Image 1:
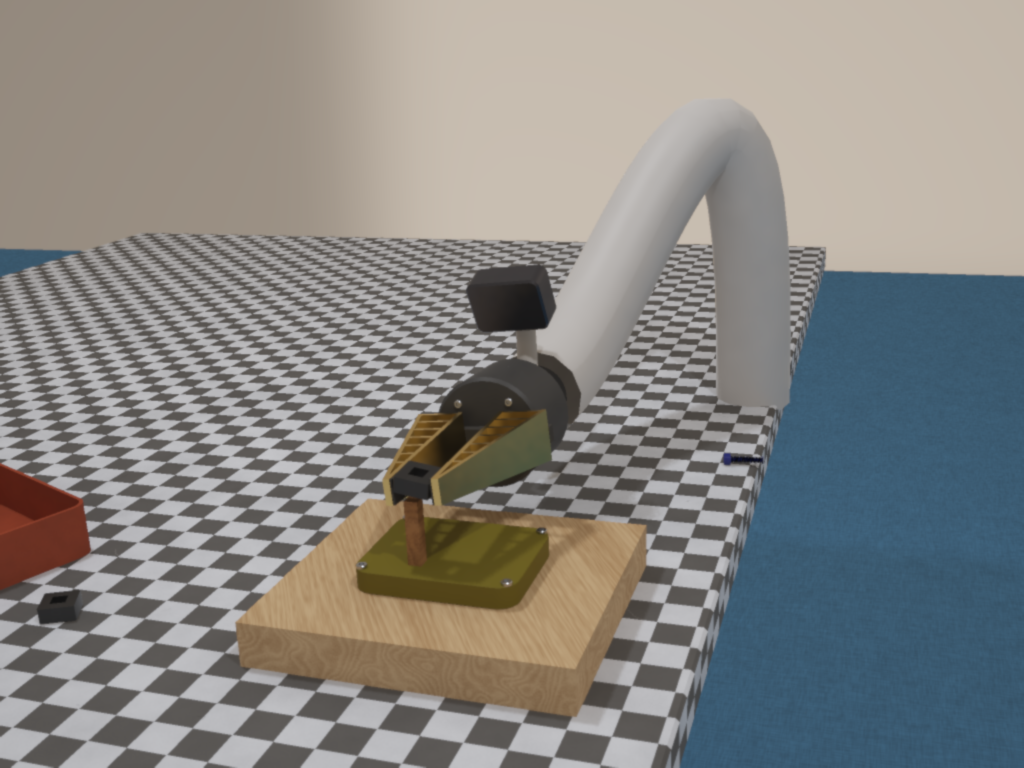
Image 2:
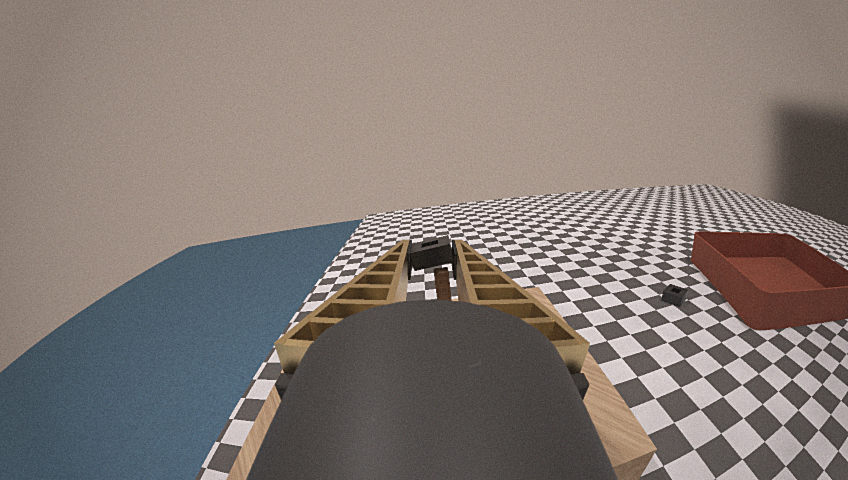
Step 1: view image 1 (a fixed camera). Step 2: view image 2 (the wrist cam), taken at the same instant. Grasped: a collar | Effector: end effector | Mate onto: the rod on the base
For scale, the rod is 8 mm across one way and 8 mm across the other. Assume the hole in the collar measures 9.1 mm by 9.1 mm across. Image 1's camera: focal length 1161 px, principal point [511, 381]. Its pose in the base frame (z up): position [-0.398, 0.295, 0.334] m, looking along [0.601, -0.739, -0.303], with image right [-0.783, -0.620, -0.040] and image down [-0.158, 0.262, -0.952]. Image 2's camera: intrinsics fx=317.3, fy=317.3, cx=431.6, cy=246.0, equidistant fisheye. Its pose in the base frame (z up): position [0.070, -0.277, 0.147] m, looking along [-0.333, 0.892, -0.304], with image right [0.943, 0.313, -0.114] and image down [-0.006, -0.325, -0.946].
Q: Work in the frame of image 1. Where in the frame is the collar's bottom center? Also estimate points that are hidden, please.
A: [418, 488]
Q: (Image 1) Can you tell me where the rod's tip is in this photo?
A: [412, 499]
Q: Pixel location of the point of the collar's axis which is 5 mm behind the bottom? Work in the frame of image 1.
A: [418, 480]
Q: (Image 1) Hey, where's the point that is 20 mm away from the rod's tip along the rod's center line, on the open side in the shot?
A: [410, 465]
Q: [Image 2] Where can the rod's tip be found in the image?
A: [440, 270]
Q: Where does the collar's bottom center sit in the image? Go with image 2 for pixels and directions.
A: [434, 260]
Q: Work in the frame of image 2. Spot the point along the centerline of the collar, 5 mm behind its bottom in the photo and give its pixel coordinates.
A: [432, 252]
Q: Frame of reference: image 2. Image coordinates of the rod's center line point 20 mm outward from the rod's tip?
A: [436, 235]
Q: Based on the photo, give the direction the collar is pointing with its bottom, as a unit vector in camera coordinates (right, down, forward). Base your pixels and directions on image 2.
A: [0.24, 0.94, 0.24]
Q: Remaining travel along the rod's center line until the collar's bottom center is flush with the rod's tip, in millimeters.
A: 6 mm
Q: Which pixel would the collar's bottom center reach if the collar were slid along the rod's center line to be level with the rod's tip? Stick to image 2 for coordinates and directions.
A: [435, 271]
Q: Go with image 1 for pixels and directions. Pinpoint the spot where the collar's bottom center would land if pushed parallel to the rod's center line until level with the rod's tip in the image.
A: [418, 498]
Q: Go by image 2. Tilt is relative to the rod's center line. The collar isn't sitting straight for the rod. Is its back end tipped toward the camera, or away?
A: Away
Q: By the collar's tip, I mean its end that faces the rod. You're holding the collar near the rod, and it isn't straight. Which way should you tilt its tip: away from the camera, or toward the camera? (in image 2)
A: away
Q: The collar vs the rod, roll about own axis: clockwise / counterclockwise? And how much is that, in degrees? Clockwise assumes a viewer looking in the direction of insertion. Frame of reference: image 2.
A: Clockwise, 2 deg
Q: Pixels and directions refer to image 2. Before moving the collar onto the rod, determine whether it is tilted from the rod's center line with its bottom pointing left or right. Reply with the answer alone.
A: Right
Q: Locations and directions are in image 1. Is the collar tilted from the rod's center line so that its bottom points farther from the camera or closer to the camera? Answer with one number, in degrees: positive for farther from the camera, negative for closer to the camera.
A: 7
